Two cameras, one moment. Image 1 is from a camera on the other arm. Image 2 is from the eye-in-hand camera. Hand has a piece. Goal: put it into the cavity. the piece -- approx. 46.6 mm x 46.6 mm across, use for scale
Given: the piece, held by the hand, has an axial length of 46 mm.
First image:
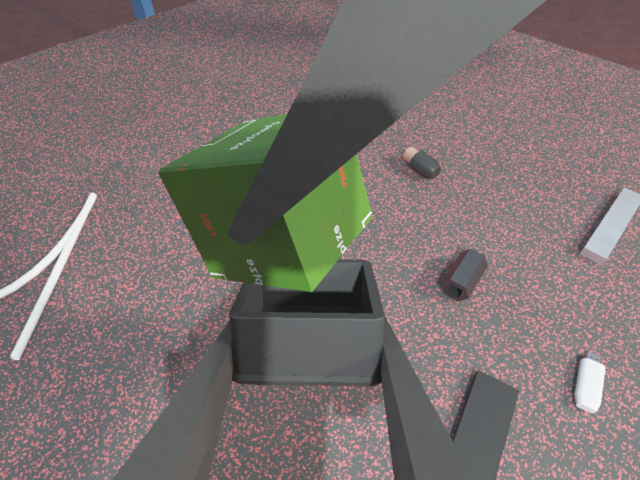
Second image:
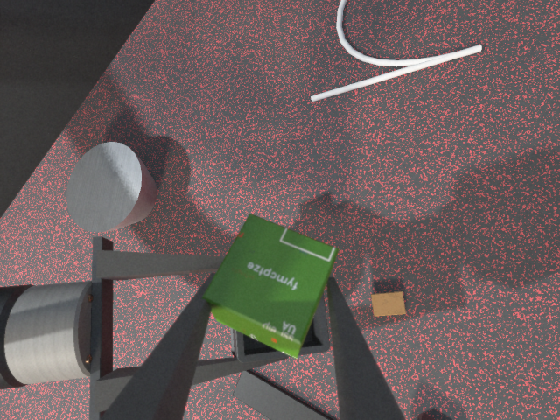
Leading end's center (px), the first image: x=294, y=249
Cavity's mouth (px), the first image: x=309, y=283
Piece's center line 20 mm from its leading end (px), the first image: x=277, y=203
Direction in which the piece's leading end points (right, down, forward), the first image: [0.28, 0.83, 0.48]
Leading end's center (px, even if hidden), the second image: x=274, y=300
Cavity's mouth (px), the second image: x=281, y=308
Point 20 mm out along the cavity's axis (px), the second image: x=288, y=309
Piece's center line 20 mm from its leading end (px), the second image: x=273, y=289
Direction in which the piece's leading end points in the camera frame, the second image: [0.00, 0.49, 0.87]
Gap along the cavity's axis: 18 mm
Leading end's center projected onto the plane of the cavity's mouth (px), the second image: x=269, y=300
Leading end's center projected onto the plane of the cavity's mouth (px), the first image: x=295, y=291
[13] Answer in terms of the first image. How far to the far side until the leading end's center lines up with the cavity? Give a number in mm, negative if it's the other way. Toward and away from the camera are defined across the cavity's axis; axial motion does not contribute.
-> 6
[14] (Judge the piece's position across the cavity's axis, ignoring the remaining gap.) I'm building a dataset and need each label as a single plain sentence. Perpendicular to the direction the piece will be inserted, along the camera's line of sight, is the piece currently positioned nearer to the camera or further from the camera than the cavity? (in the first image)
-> It is positioned nearer to the camera.
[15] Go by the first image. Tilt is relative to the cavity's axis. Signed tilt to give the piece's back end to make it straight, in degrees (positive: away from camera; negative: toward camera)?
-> +8.9°
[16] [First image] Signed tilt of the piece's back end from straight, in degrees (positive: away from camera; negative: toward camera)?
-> -8.9°
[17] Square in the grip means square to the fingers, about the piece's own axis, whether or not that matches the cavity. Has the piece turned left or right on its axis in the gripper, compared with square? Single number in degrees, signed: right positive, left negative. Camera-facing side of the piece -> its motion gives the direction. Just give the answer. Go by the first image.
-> -21.9
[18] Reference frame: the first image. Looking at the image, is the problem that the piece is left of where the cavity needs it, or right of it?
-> It's left of it.
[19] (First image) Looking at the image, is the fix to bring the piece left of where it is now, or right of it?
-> The fix is to bring it right.
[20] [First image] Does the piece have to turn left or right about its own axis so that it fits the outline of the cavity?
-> Right
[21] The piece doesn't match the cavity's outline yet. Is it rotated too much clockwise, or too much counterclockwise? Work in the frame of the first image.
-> It's rotated too much clockwise.
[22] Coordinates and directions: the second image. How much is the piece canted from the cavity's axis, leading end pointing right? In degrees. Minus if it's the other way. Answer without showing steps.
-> 11.1
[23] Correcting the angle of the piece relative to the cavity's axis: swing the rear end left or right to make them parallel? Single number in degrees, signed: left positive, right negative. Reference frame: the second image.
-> -11.1
